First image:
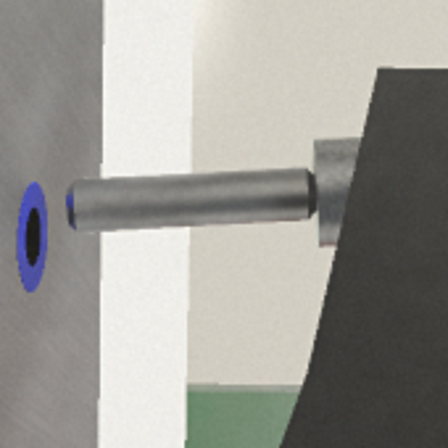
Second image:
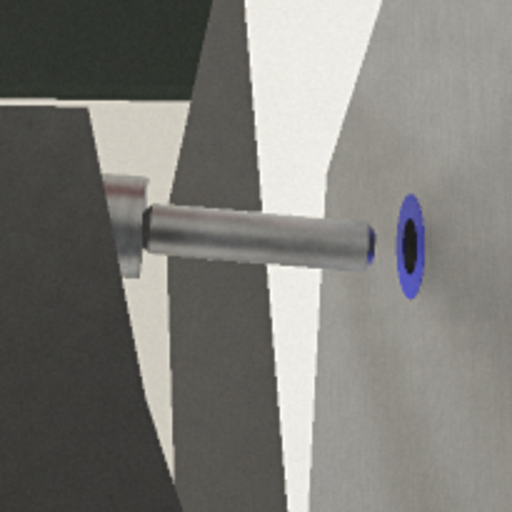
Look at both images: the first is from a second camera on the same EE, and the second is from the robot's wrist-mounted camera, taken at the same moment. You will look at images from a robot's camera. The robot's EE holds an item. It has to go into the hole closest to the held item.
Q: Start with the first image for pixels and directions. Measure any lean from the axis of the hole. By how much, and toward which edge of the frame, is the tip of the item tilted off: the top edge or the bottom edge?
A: 4° toward the bottom edge

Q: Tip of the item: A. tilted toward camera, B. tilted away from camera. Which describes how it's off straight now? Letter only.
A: A

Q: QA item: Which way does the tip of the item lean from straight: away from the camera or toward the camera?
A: The tip leans 7° toward the camera.

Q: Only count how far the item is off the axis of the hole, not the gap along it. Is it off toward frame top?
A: Yes

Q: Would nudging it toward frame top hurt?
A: Yes

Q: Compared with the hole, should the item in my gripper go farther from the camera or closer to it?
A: It should go closer to the camera.

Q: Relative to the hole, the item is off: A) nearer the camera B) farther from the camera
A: B
